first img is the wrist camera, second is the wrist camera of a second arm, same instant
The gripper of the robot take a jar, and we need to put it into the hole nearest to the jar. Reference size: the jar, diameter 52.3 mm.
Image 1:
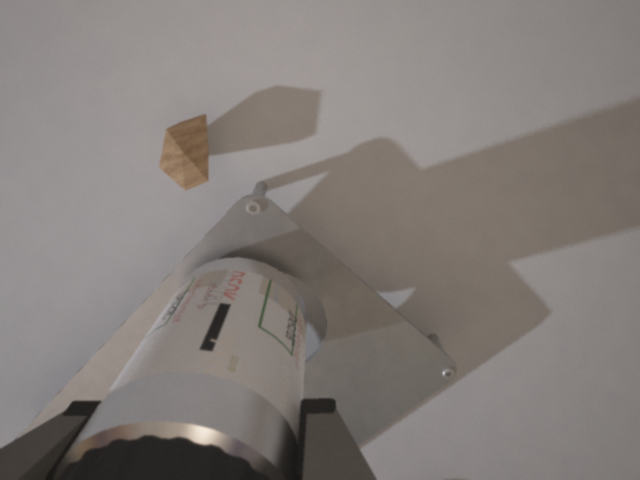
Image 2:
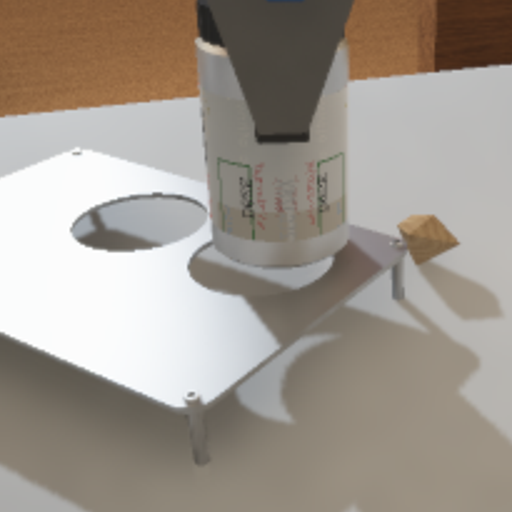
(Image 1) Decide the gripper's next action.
Tilt the jar's tail end 2 degrees right and 2 degrees away from the camera, pivoting on its leading end. Shift the jar 9 mm right and 7 mm away from the camera. Then slide it straight in.
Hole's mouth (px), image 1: x=261, y=326
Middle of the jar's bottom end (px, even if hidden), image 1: x=241, y=314
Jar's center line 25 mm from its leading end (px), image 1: x=227, y=355
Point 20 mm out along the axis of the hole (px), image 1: x=255, y=359
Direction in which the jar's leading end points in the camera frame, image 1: [0.00, -0.38, 0.93]
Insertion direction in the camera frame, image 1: [-0.03, -0.42, 0.91]
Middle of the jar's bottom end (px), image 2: x=281, y=240
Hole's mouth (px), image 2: x=261, y=259
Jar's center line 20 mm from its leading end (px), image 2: x=279, y=192
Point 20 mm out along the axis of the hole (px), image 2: x=256, y=212
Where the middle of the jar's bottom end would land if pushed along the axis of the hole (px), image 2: x=282, y=248
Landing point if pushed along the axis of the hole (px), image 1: x=243, y=309
